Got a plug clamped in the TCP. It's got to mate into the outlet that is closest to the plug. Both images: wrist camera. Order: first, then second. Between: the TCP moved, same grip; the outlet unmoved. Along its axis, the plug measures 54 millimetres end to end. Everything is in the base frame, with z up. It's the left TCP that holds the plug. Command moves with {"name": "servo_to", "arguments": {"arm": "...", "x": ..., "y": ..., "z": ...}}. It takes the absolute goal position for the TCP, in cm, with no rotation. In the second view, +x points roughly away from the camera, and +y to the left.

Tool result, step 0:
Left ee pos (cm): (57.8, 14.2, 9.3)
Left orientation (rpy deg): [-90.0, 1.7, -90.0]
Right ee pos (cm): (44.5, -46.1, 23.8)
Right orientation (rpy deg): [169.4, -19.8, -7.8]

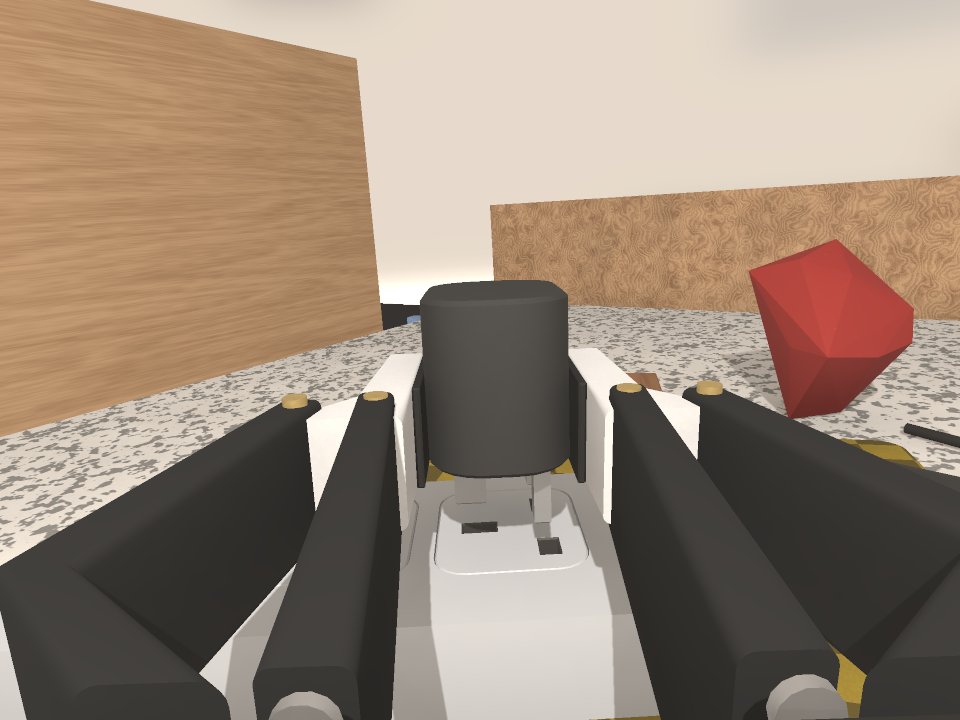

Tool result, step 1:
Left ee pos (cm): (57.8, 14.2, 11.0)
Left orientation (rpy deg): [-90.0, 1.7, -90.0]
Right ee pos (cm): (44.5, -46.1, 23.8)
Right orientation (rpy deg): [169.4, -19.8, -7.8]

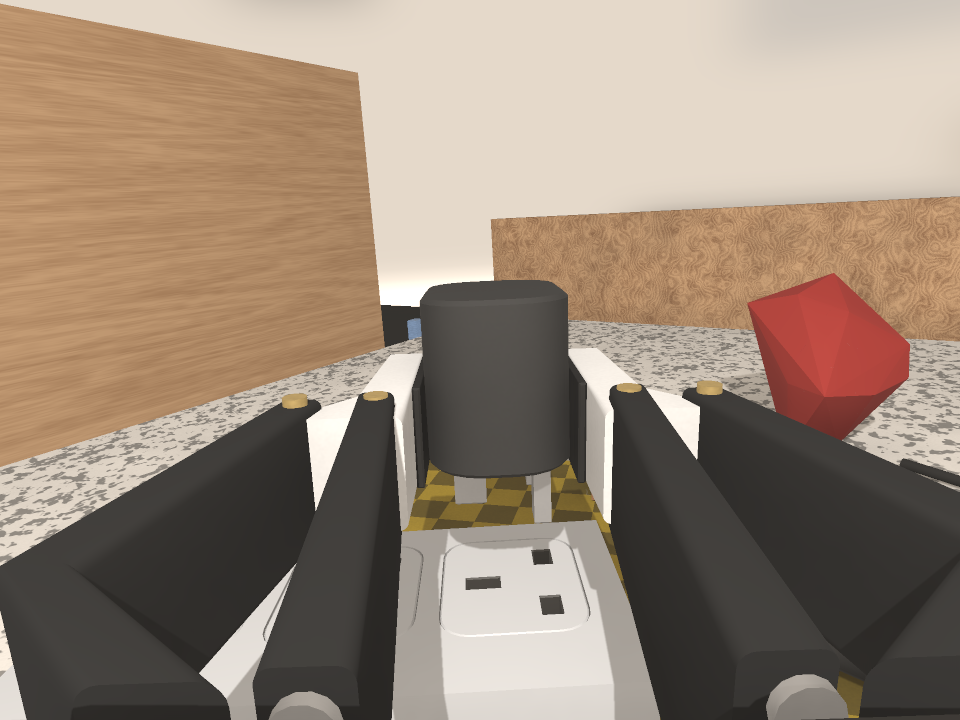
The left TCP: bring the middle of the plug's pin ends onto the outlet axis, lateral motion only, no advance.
{"name": "servo_to", "arguments": {"arm": "left", "x": 57.9, "y": 14.0, "z": 11.0}}

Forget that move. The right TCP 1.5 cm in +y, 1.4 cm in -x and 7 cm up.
{"name": "servo_to", "arguments": {"arm": "right", "x": 43.1, "y": -44.6, "z": 30.8}}
